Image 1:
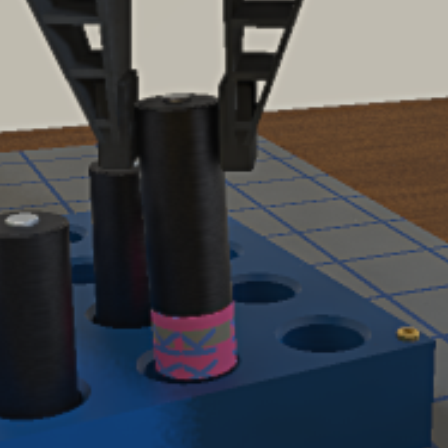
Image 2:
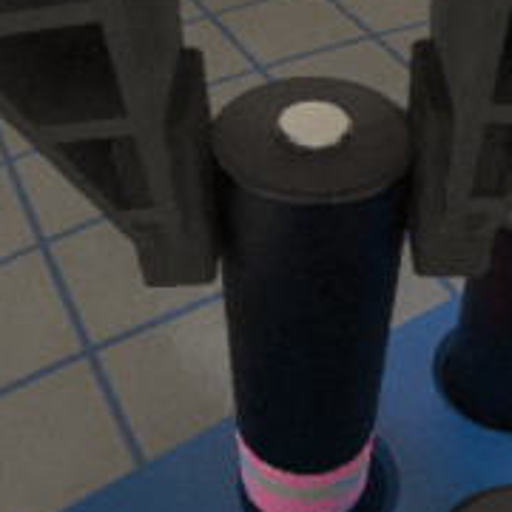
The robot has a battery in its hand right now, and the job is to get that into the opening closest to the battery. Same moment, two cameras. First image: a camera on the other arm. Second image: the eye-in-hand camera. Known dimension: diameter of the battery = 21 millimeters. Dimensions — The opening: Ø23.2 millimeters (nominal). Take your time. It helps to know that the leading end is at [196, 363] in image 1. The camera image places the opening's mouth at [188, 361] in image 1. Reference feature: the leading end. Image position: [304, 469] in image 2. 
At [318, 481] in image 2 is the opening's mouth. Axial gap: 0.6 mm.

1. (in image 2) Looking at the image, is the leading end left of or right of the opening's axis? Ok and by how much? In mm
Left, 2.3 mm

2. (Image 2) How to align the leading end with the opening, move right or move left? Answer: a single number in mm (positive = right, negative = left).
+2.3

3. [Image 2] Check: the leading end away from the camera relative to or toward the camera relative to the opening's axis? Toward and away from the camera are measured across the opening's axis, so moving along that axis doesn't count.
Away

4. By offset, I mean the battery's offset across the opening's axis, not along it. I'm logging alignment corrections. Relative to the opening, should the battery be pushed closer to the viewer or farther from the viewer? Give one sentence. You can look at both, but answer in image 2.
It should be pushed closer to the viewer.

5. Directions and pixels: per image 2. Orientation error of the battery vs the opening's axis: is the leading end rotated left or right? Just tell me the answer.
Left
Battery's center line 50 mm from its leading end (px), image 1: [182, 179]
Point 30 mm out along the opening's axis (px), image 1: [185, 254]
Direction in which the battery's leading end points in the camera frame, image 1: [0.03, 0.96, 0.29]
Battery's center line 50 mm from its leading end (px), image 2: [310, 264]
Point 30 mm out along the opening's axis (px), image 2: [314, 378]
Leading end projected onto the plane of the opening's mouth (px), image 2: [304, 471]
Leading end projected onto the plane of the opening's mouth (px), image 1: [196, 365]

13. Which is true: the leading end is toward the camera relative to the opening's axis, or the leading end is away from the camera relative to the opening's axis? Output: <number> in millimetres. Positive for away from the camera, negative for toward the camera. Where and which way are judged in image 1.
-2.4

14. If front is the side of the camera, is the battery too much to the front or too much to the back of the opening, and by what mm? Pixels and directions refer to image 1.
Too much to the front, 2.4 mm.

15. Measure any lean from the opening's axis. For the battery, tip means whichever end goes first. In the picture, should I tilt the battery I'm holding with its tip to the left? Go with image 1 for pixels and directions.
Yes

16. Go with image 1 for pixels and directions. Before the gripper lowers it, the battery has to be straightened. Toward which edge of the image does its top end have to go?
Right
